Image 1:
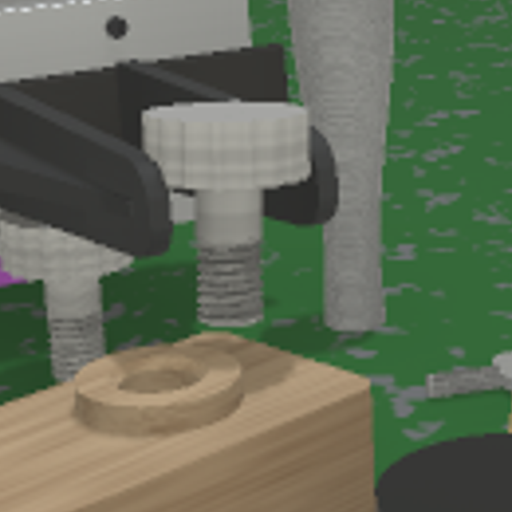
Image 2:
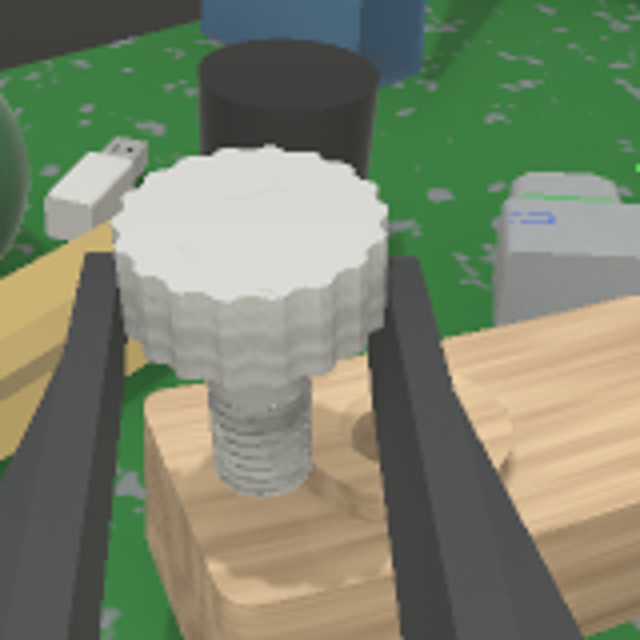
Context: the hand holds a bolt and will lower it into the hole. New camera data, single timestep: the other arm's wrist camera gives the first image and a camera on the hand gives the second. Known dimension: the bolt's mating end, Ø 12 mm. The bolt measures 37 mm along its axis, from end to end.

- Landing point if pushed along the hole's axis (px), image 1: [231, 334]
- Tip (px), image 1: [230, 319]
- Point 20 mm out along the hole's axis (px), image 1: [148, 260]
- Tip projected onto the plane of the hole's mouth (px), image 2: [263, 481]

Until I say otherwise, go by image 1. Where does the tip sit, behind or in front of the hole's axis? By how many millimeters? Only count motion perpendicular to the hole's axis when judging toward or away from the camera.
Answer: 17 mm behind

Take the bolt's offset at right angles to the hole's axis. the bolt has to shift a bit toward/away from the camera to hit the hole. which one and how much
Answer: toward, 17 mm
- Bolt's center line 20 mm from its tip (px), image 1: [228, 207]
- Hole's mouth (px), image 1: [157, 374]

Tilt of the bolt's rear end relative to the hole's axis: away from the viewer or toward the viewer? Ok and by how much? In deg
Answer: 5° away
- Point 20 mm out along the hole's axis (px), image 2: [419, 301]
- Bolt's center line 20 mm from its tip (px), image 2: [256, 340]
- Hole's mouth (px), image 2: [404, 426]
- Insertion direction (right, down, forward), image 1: [0.05, 0.96, 0.28]
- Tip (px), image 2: [263, 464]

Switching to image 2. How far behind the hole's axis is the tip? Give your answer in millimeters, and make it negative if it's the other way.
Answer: -13
